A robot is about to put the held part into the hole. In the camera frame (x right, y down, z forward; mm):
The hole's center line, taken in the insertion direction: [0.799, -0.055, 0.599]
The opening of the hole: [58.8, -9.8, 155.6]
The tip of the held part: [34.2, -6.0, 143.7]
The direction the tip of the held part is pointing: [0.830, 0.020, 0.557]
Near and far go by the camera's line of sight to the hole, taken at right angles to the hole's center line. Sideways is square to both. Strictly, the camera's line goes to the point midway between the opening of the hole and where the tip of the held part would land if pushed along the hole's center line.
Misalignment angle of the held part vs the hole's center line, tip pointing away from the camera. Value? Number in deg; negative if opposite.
-3

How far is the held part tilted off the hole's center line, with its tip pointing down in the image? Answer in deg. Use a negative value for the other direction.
+4

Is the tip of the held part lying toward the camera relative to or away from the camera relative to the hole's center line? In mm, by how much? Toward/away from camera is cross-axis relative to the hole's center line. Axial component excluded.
5.3 mm away
